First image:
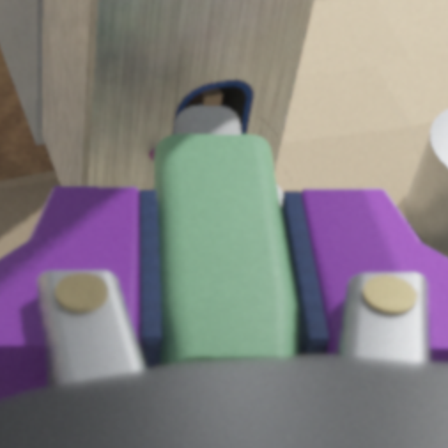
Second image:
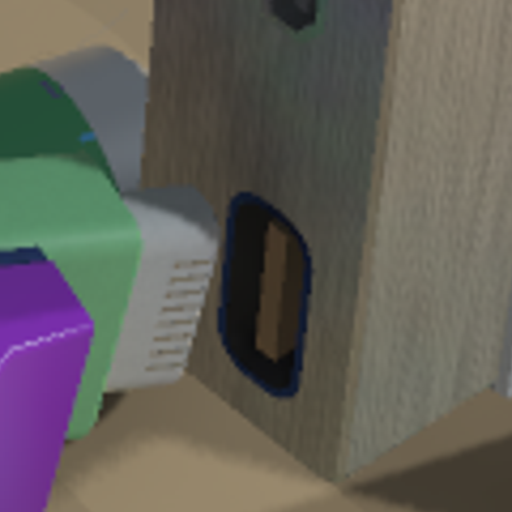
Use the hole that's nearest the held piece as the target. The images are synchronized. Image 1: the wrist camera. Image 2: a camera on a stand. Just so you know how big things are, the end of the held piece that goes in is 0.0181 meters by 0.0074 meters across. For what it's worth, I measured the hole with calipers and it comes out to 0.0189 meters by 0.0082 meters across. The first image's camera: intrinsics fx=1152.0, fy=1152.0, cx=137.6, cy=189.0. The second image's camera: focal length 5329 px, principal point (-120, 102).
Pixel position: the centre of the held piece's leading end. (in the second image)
(182, 284)

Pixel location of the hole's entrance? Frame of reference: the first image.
(208, 142)

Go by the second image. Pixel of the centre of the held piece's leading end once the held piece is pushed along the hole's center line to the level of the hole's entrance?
(238, 250)

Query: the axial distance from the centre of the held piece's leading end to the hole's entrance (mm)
6

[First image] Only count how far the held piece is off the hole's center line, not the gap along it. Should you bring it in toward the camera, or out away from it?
Out away from it

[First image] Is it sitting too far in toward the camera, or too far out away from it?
Too far in toward the camera

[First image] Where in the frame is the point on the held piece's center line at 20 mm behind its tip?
(214, 283)

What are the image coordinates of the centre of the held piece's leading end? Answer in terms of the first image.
(204, 169)

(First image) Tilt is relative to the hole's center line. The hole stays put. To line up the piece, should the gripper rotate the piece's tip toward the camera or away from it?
Rotate the tip 18° toward the camera.

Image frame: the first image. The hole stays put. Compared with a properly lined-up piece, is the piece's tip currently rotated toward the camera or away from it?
The tip is rotated 18° away from the camera.

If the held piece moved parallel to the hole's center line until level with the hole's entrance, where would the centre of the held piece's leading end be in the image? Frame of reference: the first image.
(185, 131)

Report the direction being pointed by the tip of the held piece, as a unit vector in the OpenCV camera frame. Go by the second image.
[0.90, -0.08, 0.42]

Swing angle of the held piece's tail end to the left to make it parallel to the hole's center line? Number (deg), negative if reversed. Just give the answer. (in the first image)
-12

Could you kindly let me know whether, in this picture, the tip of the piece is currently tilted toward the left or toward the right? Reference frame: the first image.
The tip is tilted toward the right.

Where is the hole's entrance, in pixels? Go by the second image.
(264, 296)

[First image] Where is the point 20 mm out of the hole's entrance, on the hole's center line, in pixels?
(271, 266)

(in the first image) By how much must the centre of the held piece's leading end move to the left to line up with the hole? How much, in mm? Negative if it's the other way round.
-2

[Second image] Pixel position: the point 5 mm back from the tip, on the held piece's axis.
(129, 290)

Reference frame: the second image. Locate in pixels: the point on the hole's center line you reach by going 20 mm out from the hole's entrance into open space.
(87, 405)

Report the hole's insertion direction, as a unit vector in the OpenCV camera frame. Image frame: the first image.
[-0.31, -0.73, 0.61]

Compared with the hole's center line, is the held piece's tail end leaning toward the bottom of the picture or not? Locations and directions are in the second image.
No

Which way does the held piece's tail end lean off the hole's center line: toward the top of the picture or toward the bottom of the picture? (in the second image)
Up
